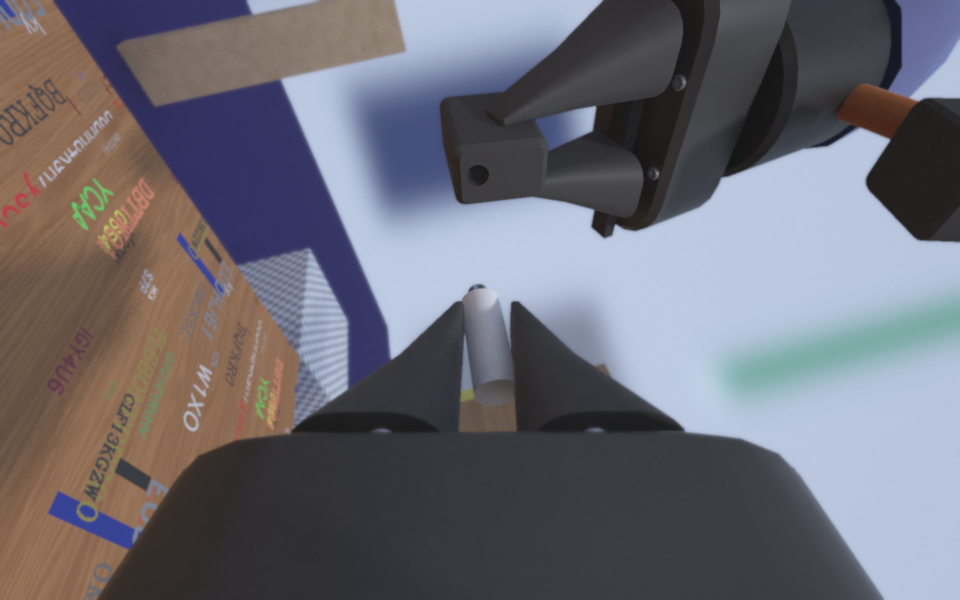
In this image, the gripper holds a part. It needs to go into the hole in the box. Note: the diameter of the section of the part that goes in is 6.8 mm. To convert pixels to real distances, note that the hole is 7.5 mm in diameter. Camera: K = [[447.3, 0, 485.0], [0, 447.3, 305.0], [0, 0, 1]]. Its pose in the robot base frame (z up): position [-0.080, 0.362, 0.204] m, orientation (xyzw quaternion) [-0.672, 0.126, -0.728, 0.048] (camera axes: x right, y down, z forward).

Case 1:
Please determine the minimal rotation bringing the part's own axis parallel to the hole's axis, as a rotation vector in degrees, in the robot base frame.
[-1, 1, 1]
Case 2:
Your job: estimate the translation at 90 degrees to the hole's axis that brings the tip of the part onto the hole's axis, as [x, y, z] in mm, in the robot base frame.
[-14.8, 16.6, 7.7]
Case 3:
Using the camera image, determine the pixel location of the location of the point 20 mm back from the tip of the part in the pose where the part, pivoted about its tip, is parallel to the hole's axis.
[489, 340]
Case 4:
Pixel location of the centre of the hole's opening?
[477, 175]
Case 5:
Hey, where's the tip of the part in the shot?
[477, 290]
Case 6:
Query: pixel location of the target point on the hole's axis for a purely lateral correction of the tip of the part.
[494, 229]
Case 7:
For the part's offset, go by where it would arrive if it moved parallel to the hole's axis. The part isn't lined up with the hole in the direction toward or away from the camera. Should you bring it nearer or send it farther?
Nearer
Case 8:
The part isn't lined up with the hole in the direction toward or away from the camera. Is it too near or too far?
Too far
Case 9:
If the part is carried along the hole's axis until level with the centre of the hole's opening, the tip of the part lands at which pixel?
[464, 235]
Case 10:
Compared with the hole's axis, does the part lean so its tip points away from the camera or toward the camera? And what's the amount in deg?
1 degree away
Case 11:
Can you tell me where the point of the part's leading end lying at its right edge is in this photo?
[487, 288]
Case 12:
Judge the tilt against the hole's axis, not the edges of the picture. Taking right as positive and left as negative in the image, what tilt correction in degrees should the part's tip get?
-2°
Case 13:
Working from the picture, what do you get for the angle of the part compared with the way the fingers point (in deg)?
15
